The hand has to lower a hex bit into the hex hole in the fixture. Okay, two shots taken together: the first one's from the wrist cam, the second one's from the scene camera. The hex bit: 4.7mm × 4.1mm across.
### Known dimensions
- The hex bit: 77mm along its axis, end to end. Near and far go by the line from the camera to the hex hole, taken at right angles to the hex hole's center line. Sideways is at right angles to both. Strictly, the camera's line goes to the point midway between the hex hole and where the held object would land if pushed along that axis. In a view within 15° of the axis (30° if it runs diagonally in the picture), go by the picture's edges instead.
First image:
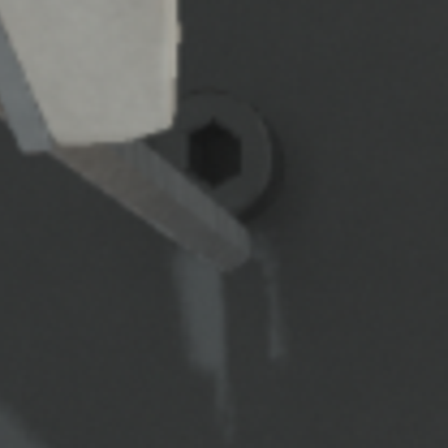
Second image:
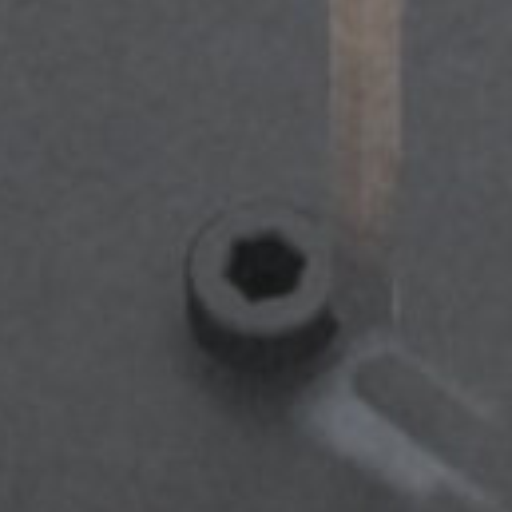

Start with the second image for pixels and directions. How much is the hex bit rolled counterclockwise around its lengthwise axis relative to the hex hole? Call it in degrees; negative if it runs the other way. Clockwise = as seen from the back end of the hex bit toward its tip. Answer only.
7
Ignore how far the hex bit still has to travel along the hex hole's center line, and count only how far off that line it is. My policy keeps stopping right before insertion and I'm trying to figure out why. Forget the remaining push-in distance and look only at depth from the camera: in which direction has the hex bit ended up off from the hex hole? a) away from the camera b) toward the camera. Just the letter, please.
b
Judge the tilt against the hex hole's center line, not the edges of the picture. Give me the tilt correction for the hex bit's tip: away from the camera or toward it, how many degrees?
Away from the camera, 4°
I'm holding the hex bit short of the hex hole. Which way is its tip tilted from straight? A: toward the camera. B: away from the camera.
A
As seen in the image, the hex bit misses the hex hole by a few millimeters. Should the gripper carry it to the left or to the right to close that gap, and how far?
To the left, 7 mm
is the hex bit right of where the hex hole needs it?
yes
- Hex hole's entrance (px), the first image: (211, 153)
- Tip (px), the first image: (225, 245)
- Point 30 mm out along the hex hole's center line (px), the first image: (100, 84)
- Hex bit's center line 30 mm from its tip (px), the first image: (133, 174)
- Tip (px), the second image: (364, 307)
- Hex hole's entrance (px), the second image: (263, 265)
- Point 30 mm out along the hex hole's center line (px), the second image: (259, 2)
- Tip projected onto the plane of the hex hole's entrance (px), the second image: (364, 320)
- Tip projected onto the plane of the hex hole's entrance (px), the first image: (230, 248)
